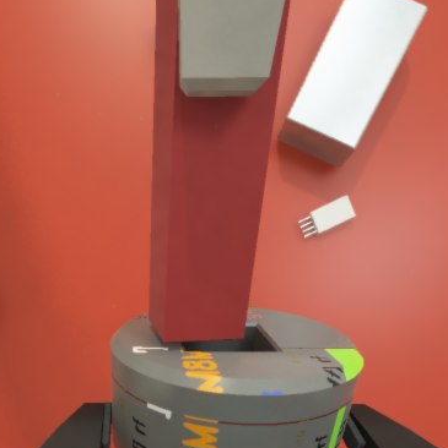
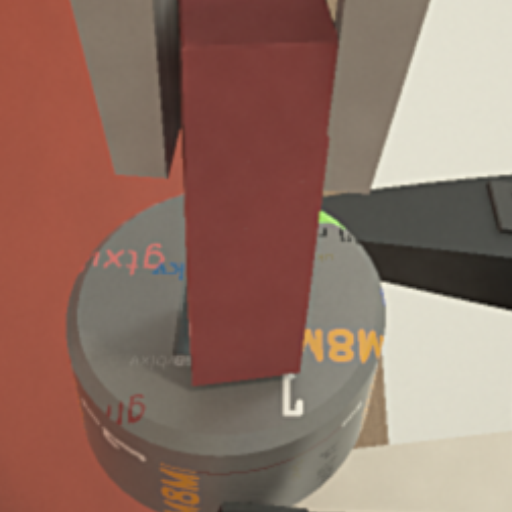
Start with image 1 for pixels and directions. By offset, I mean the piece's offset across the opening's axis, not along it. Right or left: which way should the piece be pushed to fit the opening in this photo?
It should be pushed to the right.

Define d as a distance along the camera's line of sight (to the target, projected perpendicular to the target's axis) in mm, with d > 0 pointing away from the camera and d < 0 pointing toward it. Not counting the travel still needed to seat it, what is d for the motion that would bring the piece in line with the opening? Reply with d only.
2.2

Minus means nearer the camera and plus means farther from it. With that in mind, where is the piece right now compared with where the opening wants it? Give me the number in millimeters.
-2.2 mm

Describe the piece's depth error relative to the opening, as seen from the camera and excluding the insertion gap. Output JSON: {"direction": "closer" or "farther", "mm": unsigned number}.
{"direction": "closer", "mm": 2.2}
